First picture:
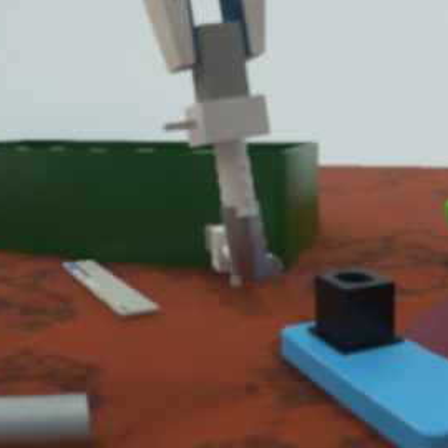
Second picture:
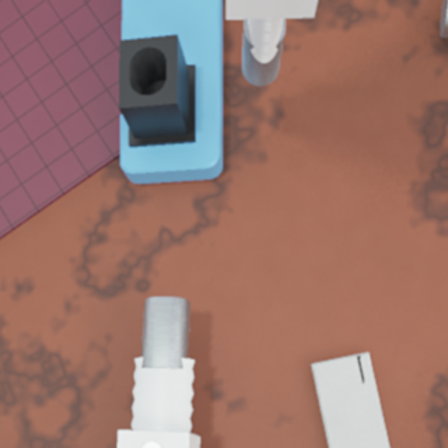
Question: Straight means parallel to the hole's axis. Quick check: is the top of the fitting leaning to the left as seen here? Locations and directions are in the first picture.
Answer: Yes.

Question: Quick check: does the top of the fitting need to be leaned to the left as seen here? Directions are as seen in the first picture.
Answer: No.

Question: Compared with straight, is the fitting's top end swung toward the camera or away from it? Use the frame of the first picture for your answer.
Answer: The top end is swung away from the camera.

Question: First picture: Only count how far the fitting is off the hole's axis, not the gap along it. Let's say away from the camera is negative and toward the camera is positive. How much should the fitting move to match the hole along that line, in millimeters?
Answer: -10.3 mm

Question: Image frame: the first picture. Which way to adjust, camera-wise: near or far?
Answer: Far.

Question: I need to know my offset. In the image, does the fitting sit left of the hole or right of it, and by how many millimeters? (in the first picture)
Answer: Left of it, 30.7 mm

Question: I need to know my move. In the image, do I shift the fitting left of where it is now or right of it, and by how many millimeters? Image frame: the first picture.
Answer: Right of it, 30.7 mm

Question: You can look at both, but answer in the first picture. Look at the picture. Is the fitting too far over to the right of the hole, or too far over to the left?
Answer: left
